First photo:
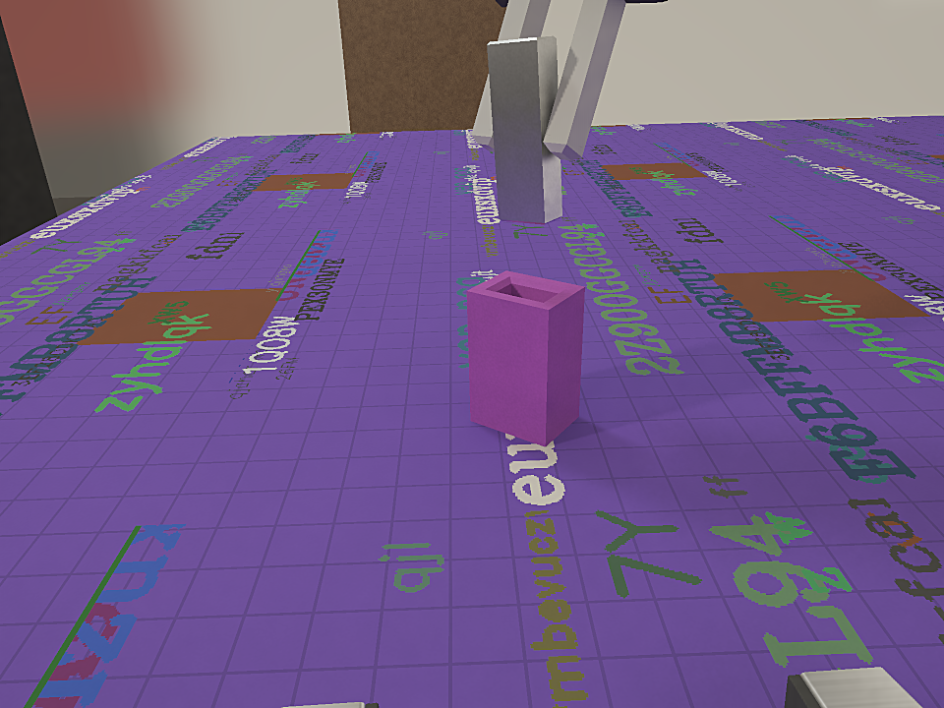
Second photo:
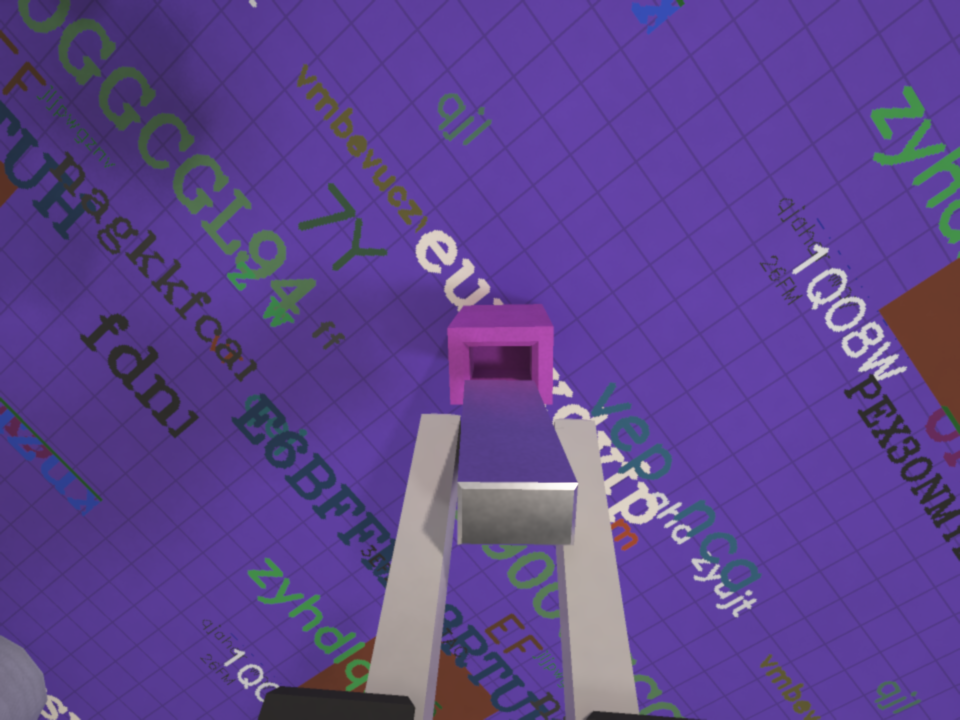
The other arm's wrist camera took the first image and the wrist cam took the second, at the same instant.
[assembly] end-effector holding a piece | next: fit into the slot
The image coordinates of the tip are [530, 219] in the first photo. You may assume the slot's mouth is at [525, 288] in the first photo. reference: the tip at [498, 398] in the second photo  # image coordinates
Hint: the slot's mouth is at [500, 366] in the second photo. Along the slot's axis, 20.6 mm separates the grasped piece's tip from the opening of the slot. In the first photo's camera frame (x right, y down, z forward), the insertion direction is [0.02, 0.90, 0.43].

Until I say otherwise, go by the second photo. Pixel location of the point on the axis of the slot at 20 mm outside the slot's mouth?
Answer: [498, 389]
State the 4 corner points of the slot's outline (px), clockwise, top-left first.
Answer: [468, 347], [532, 347], [532, 385], [469, 385]
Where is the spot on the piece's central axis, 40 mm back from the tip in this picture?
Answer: [512, 486]
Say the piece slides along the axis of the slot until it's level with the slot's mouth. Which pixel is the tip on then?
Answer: [500, 374]
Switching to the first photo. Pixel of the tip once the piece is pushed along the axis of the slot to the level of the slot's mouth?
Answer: [529, 286]
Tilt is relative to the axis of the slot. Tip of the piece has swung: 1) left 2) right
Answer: 2
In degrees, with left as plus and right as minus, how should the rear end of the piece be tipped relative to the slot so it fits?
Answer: -4°
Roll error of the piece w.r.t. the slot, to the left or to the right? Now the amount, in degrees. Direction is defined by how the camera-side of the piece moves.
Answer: Left, 2 degrees
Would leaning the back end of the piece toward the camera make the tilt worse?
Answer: No
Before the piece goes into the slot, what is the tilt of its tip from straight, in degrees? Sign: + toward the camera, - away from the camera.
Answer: +2°
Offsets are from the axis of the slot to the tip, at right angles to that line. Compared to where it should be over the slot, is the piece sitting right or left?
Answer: right
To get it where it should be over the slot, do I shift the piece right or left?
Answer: left
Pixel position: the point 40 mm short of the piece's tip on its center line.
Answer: [523, 71]
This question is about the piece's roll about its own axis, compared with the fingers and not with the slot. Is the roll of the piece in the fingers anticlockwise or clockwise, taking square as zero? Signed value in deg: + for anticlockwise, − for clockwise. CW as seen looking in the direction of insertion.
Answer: 0
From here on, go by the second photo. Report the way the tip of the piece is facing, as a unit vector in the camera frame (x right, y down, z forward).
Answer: [0.00, -0.22, 0.97]
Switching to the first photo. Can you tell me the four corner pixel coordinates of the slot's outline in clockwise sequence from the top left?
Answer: [492, 288], [511, 278], [560, 288], [541, 299]
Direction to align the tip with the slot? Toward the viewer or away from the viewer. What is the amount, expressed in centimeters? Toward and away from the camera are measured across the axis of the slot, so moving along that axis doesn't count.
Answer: Toward, 0.18 cm
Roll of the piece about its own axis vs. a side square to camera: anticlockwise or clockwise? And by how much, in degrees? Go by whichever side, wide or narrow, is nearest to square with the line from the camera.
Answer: Clockwise, 34 degrees
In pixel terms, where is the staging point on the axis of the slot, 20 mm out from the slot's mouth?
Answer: [526, 223]
